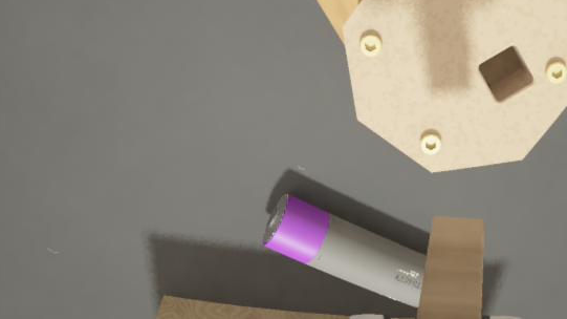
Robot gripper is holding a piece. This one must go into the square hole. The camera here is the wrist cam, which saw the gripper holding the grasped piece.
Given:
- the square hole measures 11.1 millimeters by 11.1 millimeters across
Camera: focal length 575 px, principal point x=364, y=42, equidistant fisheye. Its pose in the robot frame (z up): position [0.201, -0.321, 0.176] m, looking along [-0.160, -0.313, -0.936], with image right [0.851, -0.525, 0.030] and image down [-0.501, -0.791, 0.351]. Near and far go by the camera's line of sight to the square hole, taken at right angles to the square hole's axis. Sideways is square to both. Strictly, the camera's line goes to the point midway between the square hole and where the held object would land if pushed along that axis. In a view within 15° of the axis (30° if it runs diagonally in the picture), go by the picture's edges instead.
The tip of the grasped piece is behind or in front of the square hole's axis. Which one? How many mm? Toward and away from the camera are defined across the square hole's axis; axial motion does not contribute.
21 mm behind

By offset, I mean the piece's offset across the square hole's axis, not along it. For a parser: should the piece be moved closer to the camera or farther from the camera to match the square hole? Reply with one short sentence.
It should be moved closer to the camera.
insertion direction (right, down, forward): [0.08, -0.17, 0.98]
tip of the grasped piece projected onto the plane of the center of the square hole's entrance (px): x=448, y=174
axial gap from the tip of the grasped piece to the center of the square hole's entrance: 33 mm

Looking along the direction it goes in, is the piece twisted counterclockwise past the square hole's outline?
No.

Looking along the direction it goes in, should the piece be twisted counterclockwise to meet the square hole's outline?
Yes.

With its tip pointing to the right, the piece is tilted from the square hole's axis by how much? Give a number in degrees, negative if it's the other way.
9

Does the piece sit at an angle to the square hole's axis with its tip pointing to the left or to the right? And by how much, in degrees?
9° right
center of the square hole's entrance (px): x=506, y=73
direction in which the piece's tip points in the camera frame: [0.19, -0.32, 0.93]
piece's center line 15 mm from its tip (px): x=452, y=286
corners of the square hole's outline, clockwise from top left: x=476, y=66, x=515, y=43, x=535, y=81, x=497, y=103

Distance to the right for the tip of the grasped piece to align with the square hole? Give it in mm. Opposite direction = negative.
22
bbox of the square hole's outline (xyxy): [476, 43, 535, 103]

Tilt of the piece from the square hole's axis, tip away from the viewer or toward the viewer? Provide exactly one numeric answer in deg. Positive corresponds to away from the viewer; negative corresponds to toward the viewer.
-6

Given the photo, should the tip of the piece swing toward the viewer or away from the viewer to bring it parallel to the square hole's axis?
away

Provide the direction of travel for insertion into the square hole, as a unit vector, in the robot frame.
[0.00, -0.21, -0.98]

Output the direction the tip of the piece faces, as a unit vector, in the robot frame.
[0.17, -0.13, -0.98]
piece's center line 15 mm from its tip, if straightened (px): x=462, y=277
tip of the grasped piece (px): x=456, y=237
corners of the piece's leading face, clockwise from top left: x=432, y=215, x=484, y=219, x=480, y=258, x=430, y=255

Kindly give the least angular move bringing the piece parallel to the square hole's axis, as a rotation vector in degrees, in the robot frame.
[-4, 10, -2]
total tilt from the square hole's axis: 11°
